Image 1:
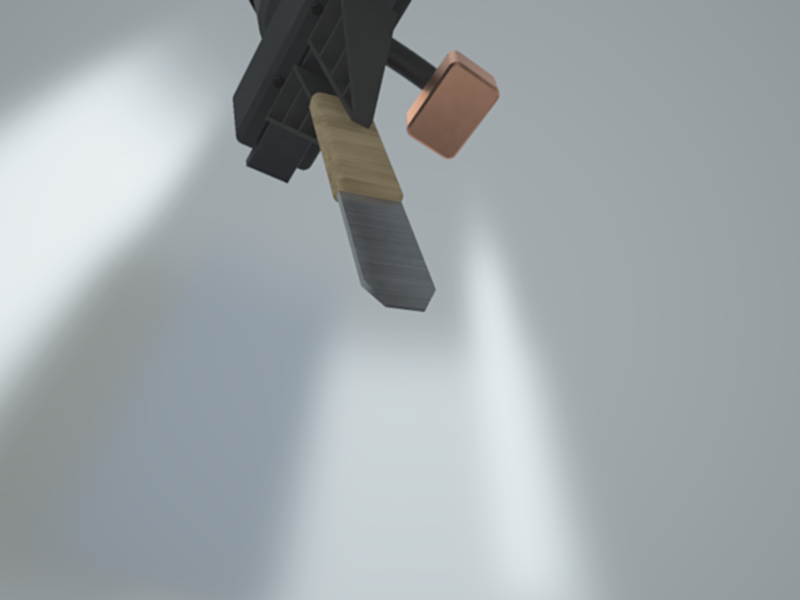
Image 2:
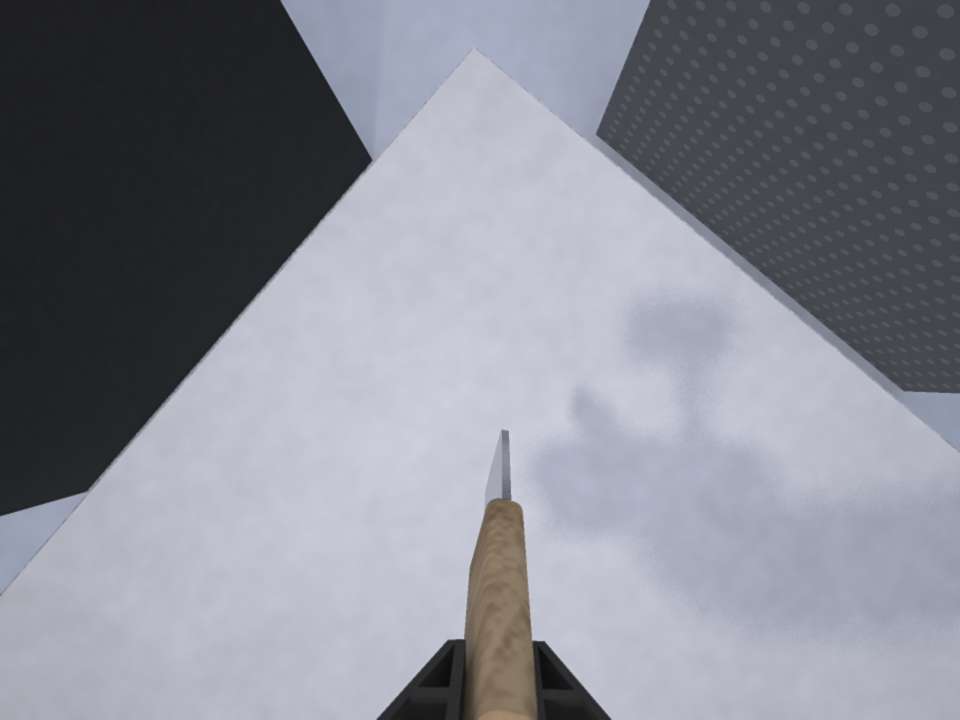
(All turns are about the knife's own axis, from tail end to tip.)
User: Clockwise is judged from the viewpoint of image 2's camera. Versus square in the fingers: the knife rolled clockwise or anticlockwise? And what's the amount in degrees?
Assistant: 13.5° clockwise
